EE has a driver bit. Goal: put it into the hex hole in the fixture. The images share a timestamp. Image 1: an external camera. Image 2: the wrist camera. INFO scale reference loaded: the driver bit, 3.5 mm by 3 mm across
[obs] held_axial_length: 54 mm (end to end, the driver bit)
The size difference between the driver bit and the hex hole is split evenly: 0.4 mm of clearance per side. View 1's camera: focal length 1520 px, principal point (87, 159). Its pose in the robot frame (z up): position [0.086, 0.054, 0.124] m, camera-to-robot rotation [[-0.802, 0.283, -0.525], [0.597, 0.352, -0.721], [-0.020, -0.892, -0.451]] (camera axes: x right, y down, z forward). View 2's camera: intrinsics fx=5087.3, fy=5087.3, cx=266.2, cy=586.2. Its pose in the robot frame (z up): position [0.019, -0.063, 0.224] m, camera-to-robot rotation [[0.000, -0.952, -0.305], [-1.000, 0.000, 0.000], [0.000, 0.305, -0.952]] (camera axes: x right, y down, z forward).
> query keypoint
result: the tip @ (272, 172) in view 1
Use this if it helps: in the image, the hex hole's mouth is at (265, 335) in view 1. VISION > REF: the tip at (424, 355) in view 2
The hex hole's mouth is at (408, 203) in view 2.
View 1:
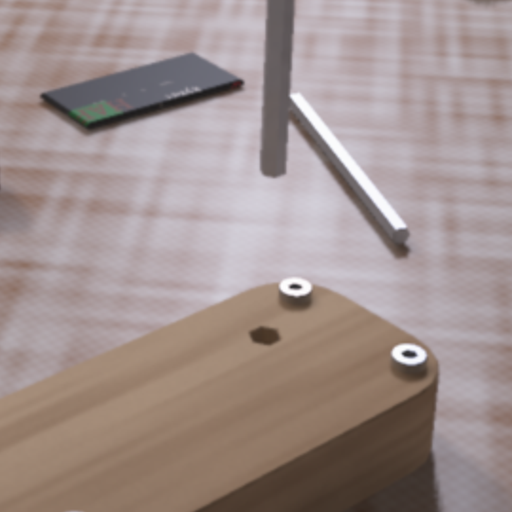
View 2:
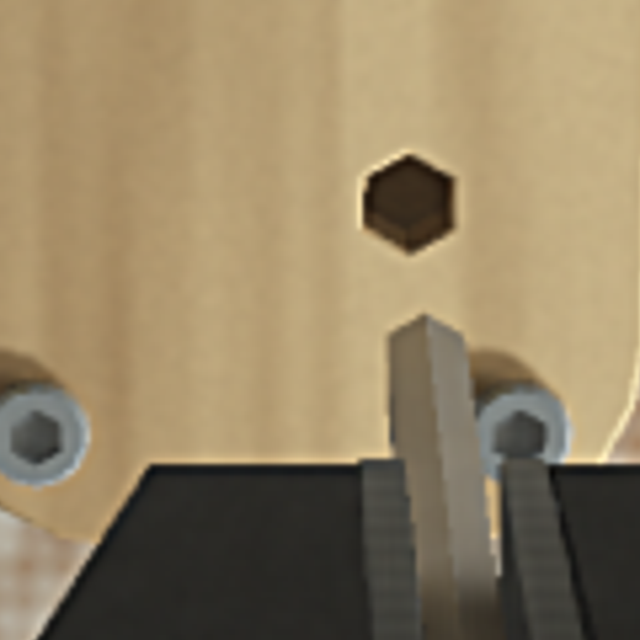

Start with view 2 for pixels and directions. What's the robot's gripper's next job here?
It's lined up and straight, so slide it straight in.
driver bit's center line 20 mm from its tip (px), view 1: (279, 23)
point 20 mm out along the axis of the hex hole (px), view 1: (270, 202)
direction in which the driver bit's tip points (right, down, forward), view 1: [0.01, 0.89, 0.45]
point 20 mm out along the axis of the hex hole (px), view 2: (421, 323)
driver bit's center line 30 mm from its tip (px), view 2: (451, 604)
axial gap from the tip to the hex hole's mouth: 24.1 mm
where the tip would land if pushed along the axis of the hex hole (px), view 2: (408, 207)
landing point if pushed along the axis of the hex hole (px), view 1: (266, 335)
